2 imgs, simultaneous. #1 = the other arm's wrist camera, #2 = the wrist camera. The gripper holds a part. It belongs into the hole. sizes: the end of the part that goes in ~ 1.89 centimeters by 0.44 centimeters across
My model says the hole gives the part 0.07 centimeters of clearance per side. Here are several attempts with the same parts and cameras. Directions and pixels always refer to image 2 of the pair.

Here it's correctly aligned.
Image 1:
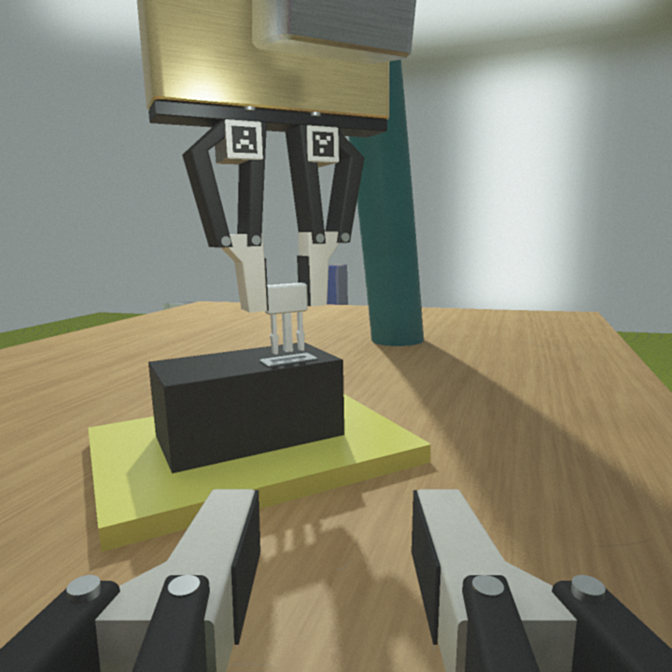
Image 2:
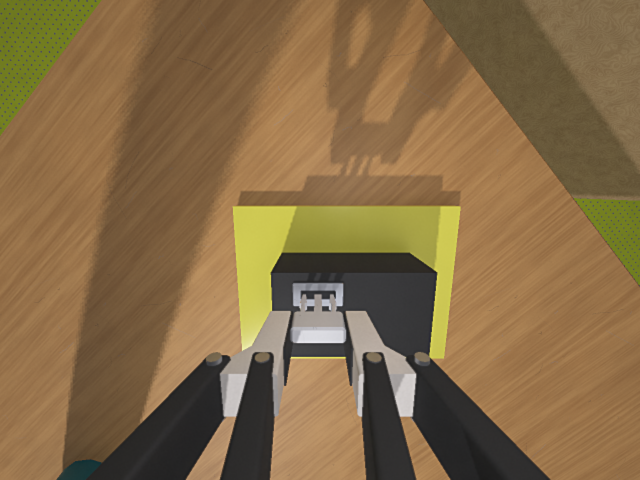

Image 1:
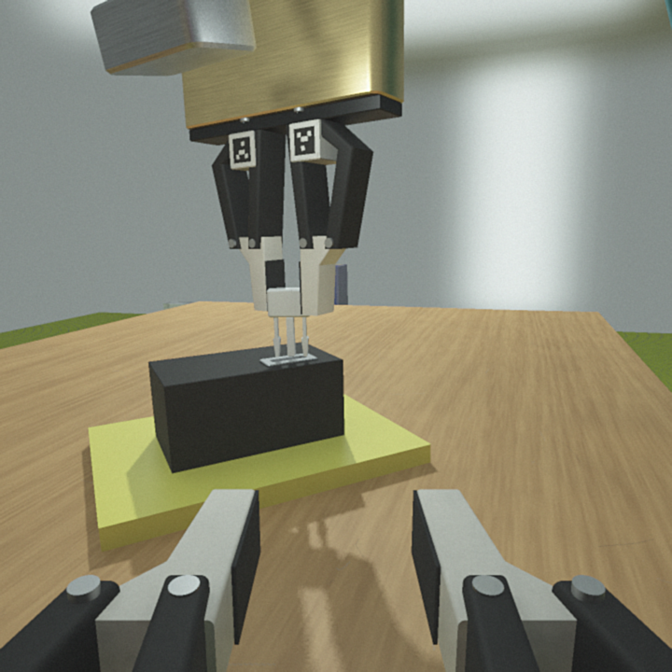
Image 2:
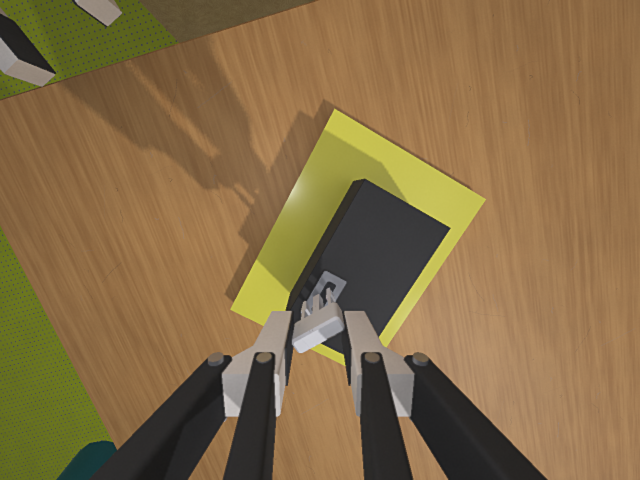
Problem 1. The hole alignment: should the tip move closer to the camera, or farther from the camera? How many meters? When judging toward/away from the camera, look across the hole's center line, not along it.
0.0009 m farther
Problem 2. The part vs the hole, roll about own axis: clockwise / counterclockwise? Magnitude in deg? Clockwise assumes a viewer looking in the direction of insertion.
30° clockwise
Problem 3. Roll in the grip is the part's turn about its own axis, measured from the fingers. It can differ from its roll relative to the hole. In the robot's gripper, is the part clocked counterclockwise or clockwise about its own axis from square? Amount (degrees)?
31° counterclockwise
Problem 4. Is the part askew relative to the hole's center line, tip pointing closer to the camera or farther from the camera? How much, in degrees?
0°
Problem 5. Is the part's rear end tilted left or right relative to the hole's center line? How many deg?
0°
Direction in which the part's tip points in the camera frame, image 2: [0.00, -0.19, 0.98]

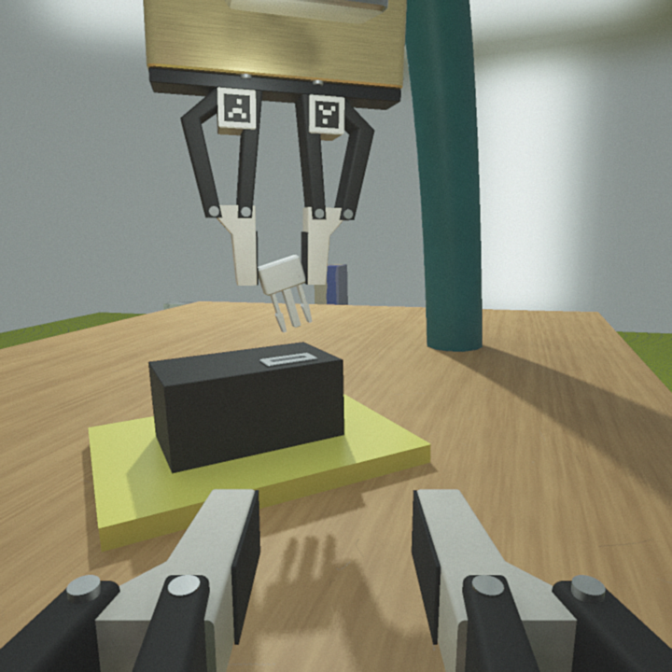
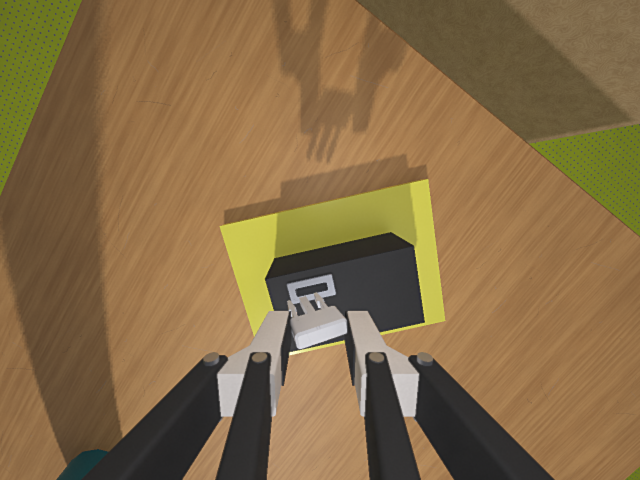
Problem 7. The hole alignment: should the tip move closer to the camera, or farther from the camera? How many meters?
0.0017 m farther
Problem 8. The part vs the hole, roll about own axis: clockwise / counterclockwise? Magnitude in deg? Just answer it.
3° clockwise
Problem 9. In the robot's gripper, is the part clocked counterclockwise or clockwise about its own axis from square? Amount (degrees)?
10° counterclockwise
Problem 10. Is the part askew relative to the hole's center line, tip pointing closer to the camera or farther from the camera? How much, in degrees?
3° farther
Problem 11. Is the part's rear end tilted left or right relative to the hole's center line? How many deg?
15° right
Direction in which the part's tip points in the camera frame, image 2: [-0.29, -0.15, 0.95]

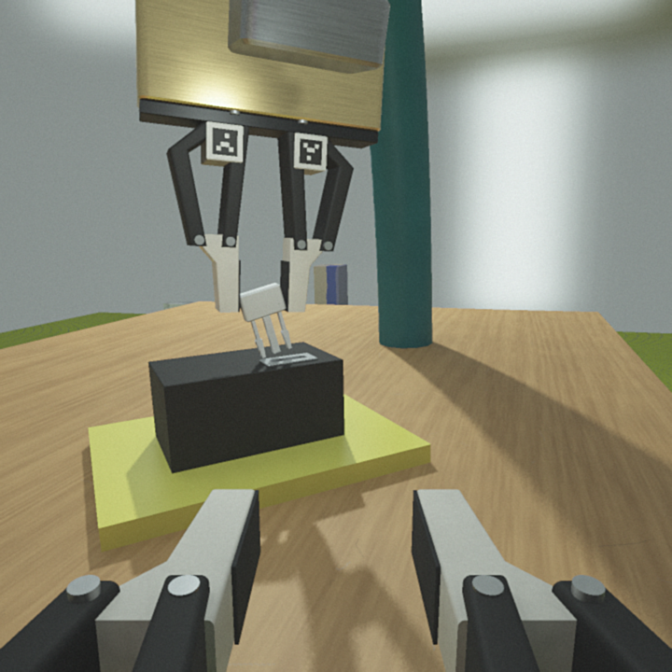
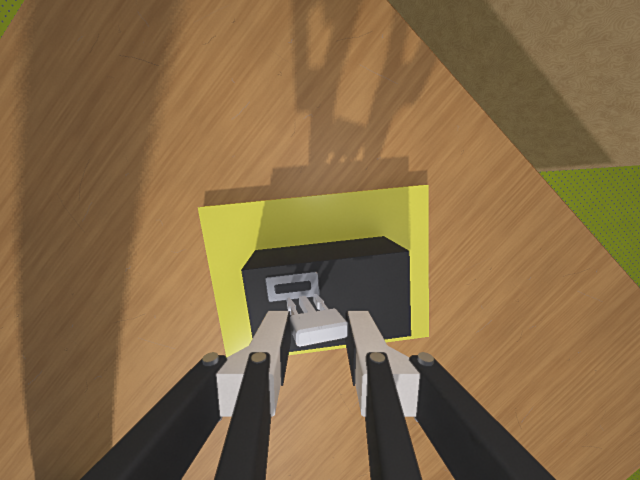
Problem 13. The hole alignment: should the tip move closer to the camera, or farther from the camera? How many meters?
0.0059 m closer
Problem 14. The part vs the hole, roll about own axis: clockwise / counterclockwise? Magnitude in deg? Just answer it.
5° clockwise
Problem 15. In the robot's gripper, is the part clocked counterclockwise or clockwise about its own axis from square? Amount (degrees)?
0°
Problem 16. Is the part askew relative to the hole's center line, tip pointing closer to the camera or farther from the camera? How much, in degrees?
2° farther
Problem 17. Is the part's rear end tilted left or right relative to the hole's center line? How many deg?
14° right
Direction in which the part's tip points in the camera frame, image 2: [-0.31, -0.17, 0.94]

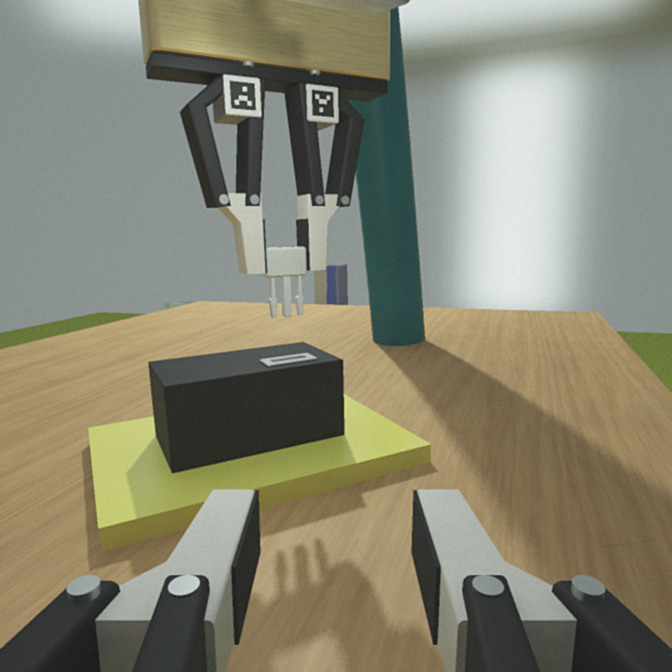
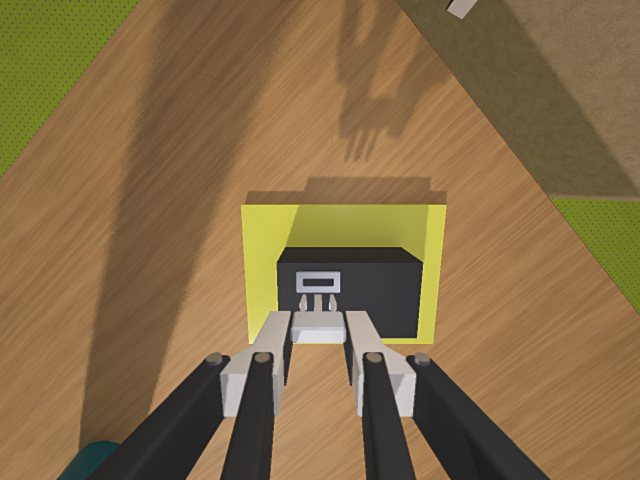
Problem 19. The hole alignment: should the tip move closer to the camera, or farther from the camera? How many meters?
0.0000 m
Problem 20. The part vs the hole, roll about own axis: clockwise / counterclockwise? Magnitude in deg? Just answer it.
0°
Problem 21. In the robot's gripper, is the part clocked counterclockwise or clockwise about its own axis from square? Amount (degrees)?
0°
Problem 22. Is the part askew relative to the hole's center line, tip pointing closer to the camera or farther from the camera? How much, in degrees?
0°
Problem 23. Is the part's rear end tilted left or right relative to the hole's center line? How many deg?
0°
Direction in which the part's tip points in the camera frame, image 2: [0.00, -0.19, 0.98]

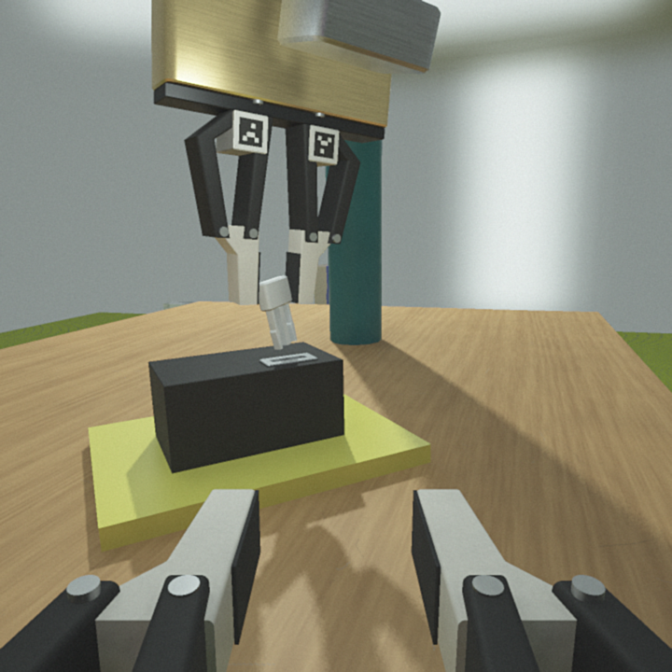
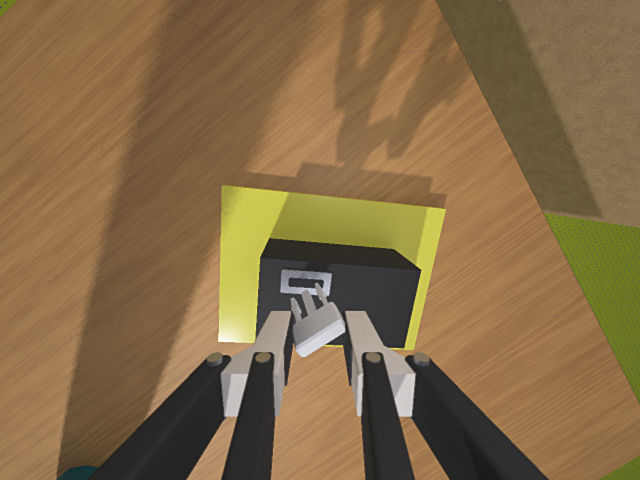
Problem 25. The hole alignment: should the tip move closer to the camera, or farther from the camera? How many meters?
0.0027 m closer
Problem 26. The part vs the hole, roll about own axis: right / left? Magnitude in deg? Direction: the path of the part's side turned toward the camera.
36° left
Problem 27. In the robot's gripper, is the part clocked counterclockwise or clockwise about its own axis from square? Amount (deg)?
29° counterclockwise
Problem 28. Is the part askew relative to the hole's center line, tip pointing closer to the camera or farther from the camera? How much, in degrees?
6° closer
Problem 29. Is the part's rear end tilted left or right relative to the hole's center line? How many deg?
9° right
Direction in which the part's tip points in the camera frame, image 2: [-0.23, -0.32, 0.92]
